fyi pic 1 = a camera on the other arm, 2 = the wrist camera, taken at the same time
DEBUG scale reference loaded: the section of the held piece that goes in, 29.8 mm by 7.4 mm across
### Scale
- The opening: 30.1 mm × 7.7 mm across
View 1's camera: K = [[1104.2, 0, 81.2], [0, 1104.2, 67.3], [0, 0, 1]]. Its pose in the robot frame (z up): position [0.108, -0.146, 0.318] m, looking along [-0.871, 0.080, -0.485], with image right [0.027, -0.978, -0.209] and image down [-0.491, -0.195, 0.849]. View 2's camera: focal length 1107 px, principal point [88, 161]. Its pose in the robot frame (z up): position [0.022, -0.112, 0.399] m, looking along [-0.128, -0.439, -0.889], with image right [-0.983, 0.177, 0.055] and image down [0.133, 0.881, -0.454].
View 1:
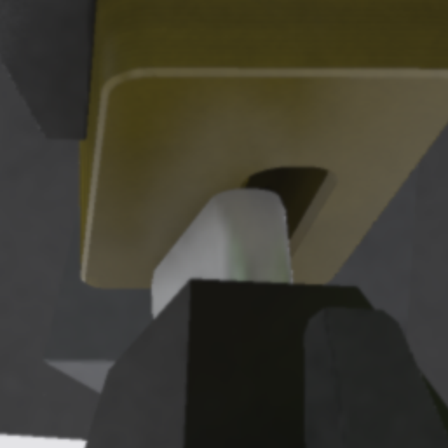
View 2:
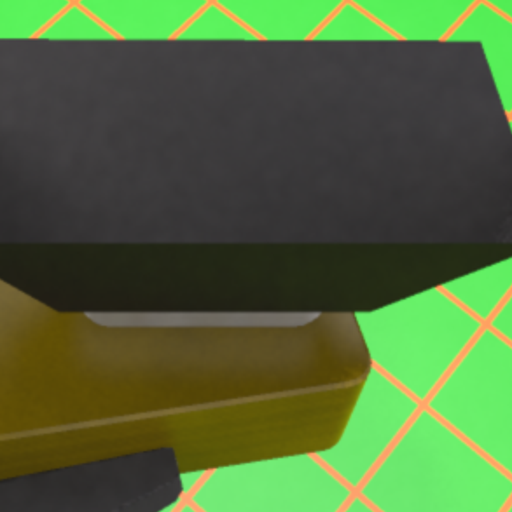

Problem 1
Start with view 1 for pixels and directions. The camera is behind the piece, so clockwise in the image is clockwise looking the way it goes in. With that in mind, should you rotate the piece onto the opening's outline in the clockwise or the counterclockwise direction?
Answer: Rotate it in the counterclockwise direction.

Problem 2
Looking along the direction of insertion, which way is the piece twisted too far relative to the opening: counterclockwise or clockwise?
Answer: clockwise

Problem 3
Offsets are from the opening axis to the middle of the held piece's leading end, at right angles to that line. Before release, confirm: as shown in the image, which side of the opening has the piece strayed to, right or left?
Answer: Left

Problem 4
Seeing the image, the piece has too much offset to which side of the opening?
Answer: The left

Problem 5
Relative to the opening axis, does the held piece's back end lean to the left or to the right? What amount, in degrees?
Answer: 0.0°

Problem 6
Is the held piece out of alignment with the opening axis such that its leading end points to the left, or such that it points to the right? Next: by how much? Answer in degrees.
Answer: 0.0°

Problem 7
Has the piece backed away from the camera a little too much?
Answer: Yes

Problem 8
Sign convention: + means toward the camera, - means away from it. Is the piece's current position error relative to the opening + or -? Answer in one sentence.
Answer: The error is -.
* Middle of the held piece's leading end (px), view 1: [211, 239]
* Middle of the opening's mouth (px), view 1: [267, 226]
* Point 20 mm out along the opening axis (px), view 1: [287, 419]
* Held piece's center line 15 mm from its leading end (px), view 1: [222, 377]
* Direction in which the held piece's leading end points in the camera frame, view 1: [-0.02, -0.87, 0.49]
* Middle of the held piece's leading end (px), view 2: [200, 301]
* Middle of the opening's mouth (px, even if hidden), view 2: [163, 268]
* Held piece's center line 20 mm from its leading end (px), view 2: [218, 200]
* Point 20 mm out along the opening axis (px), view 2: [176, 166]
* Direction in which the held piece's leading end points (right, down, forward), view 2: [-0.02, 0.64, 0.77]
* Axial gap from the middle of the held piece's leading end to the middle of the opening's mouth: 0.2 mm
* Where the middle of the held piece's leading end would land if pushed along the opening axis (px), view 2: [200, 302]
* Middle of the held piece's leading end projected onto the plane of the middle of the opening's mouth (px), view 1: [211, 237]

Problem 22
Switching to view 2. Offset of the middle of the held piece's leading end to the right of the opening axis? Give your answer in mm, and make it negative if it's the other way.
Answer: 5.0

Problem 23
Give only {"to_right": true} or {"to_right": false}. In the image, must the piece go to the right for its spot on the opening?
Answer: {"to_right": false}
